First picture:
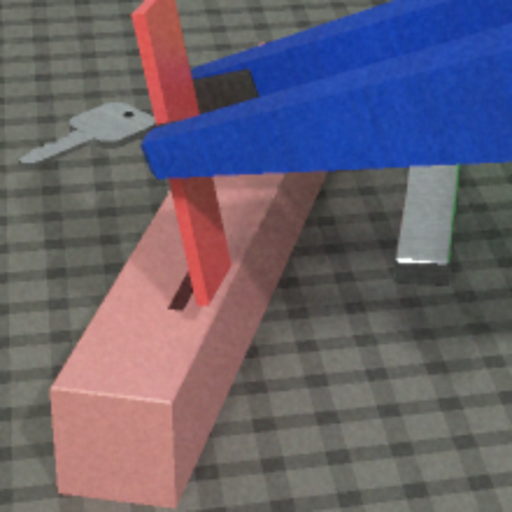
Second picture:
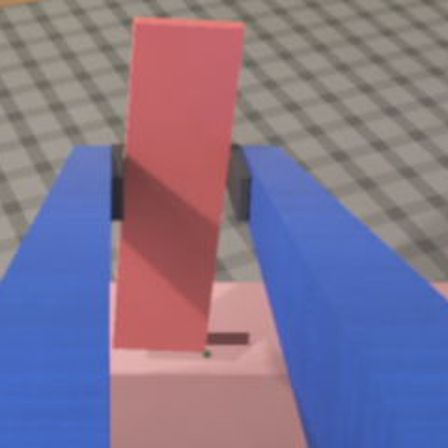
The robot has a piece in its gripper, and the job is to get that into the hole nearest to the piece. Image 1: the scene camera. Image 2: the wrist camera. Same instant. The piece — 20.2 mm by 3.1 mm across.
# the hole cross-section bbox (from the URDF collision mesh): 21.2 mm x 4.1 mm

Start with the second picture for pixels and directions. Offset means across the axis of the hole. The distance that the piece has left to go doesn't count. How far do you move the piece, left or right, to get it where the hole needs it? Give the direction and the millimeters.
10.4 mm right

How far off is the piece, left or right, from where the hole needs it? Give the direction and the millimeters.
10.4 mm left

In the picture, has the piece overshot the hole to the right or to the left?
It has overshot to the left.

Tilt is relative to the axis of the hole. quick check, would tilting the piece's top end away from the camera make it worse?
yes

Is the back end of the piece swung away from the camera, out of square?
Yes

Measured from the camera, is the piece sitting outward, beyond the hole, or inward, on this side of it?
Inward

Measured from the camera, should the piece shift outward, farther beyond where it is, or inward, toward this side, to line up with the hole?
Outward

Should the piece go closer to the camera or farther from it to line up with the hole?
Farther

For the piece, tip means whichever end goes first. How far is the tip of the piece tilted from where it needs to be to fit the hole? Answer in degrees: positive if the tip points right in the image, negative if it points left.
-2°

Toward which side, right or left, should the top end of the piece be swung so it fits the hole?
left
